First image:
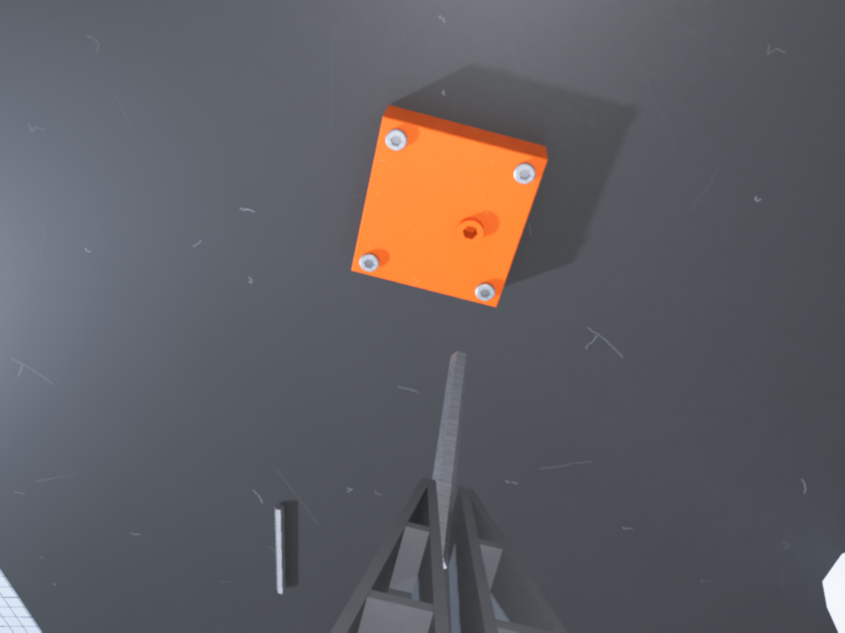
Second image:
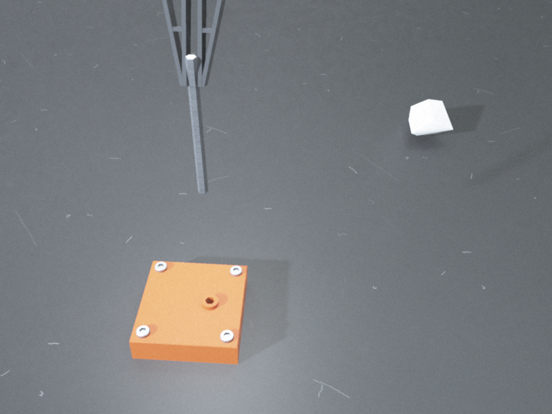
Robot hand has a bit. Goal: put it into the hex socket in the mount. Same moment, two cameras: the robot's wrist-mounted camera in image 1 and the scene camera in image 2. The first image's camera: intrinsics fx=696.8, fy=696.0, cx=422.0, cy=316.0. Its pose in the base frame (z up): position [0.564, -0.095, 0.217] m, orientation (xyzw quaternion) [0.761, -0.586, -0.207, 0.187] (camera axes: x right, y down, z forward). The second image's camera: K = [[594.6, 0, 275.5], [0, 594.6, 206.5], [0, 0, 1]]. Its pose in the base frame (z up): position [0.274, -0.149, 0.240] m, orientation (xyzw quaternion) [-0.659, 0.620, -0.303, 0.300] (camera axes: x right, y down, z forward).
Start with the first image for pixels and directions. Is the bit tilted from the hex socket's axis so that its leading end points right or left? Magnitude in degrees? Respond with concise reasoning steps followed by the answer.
Leading end at (459, 357)
50 mm back along its center line: (439, 516)
If it were straight, that would be at (445, 524)
The difference has a component of 6.3 px left
At about 5.81 px/mm, that's 6.3 / 5.81 = 1.1 mm
Its back end leans asin(1.1 / 50) = 1° that way, so its leading end points right
Final answer: right, 1 degree
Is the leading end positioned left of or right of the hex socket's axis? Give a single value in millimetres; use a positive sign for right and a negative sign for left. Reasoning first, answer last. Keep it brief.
Leading end at (459, 357), hex socket at (470, 232)
Gap along the axis ≈ 68.8 mm
Pushed straight in, it lands at (470, 232)
Its miss has a component of 0.3 px right
Scale that way ≈ 3.16 px/mm
Offset = 0.3 / 3.16 = 0.1 mm
Final answer: 0.1
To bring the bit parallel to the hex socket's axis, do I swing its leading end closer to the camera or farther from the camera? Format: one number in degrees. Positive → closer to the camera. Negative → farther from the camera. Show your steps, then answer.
If it were straight, the bit would be seen about 35° from end-on
It's seen about 33° from end-on
Its back end leans 35 - 33 = 2° closer to the camera, so its leading end points farther from the camera
Final answer: 2
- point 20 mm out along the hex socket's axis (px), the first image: (467, 261)
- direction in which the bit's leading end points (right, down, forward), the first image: [0.12, -0.50, 0.86]
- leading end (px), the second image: (203, 191)
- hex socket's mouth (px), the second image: (210, 300)
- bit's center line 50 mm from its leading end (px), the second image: (193, 83)
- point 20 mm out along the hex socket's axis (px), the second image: (208, 272)
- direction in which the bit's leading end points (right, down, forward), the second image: [0.00, 0.79, 0.61]
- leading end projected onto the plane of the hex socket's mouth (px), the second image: (210, 300)
